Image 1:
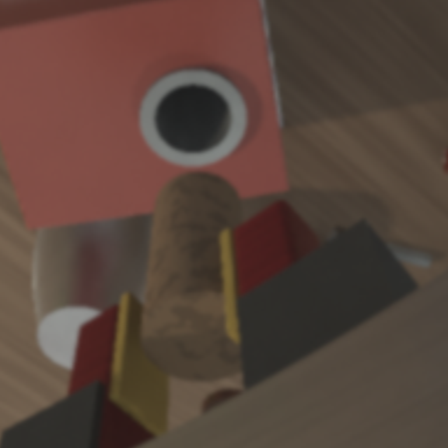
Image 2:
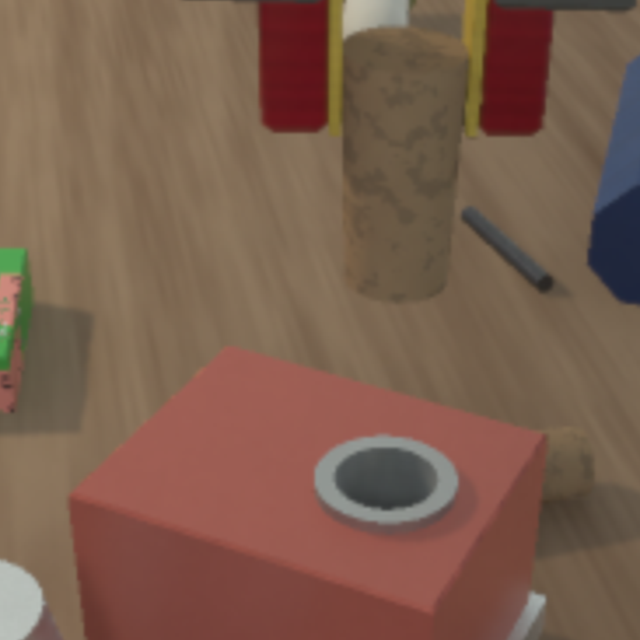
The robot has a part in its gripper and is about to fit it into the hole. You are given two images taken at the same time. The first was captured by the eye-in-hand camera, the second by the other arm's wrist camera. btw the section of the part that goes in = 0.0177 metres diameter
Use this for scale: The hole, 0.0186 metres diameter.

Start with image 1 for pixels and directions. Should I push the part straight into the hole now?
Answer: Yes. It's lined up and straight, so guide it straight in.
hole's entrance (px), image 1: (193, 119)
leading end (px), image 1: (198, 208)
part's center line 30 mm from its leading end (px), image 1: (201, 306)
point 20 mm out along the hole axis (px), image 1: (194, 158)
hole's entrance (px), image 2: (386, 477)
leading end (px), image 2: (396, 277)
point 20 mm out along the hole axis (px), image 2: (389, 383)
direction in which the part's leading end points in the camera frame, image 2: [-0.06, 0.80, 0.59]
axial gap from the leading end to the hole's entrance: 40.5 mm
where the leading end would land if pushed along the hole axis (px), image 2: (388, 477)
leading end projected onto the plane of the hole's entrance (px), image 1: (194, 119)
